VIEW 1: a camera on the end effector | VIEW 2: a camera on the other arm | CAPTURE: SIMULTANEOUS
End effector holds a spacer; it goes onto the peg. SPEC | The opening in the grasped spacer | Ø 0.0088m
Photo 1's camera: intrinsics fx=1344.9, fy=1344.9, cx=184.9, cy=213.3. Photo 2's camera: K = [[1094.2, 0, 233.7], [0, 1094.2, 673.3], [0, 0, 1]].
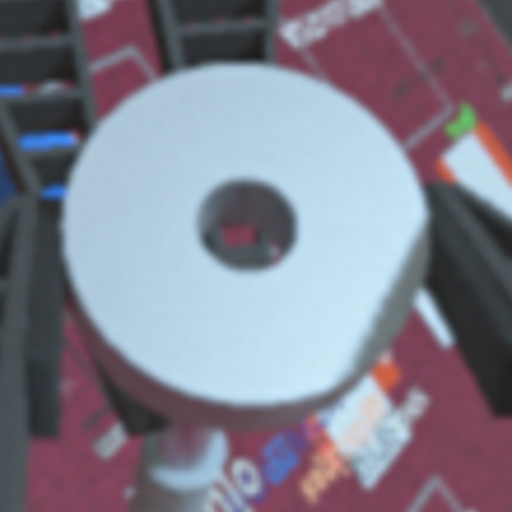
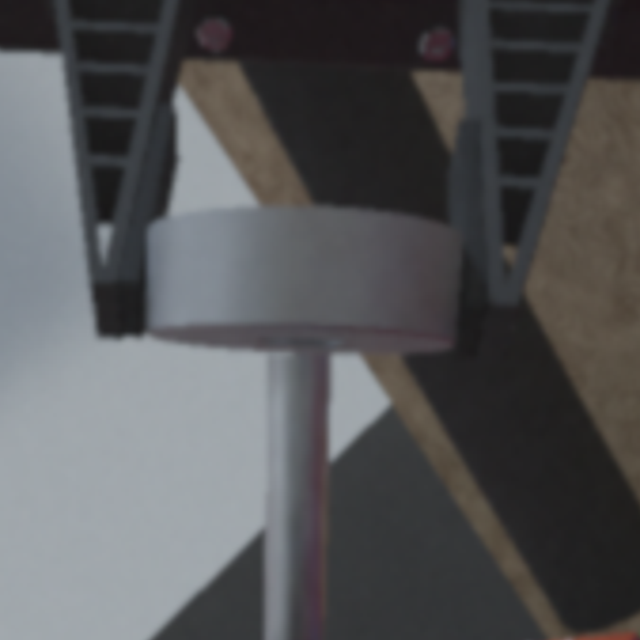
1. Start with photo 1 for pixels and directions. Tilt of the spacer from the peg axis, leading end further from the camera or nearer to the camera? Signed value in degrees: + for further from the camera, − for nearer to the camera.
4
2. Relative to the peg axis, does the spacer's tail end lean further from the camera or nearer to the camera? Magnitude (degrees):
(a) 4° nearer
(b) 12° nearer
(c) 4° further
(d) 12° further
a
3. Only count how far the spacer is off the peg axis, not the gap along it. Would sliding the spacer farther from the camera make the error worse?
Yes
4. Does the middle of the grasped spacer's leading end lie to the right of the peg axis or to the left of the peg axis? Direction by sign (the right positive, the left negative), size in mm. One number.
-0.3
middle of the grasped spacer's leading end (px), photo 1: (235, 266)
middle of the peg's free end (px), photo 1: (234, 280)
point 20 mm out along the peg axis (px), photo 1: (266, 175)
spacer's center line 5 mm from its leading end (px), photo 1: (241, 246)
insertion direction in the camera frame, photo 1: [-0.09, 0.45, 0.89]
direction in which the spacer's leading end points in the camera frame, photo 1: [-0.07, 0.39, 0.92]
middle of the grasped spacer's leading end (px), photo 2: (299, 342)
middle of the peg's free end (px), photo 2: (299, 354)
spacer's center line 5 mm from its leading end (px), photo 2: (302, 290)
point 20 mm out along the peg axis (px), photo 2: (303, 140)
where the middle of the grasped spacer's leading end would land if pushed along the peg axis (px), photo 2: (299, 354)
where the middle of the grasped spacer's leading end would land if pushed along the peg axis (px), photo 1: (234, 272)
